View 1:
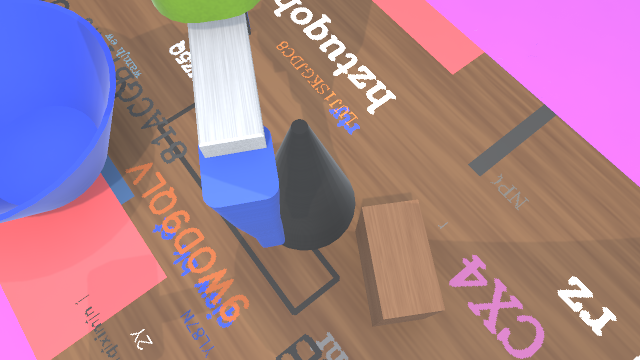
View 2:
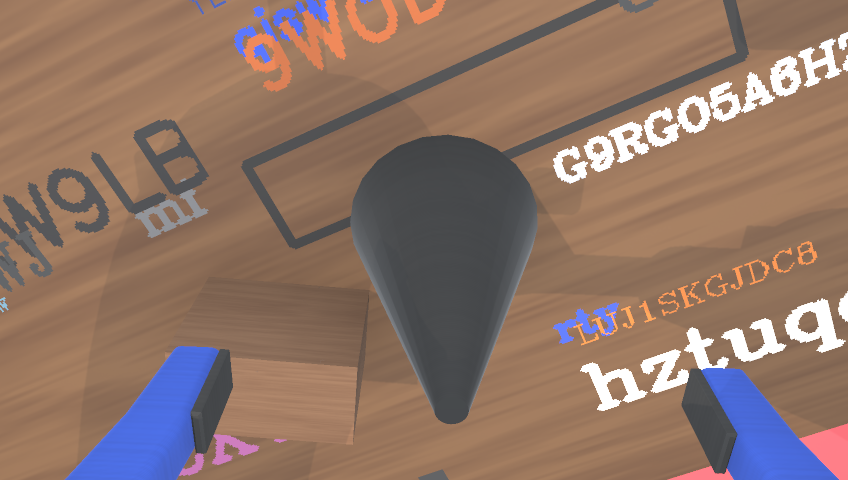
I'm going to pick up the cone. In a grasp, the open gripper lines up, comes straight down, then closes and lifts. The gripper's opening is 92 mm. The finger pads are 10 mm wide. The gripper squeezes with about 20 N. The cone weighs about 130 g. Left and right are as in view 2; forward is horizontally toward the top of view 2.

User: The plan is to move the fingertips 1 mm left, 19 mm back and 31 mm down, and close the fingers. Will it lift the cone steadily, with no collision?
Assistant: Yes.

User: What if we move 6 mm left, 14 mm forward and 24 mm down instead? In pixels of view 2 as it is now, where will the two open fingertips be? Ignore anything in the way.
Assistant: (223, 252) and (631, 270)

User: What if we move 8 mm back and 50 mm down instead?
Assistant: (282, 279) and (620, 293)

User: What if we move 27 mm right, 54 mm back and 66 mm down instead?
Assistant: (390, 379) and (675, 391)

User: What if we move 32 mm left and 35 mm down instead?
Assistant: (139, 281) and (511, 297)
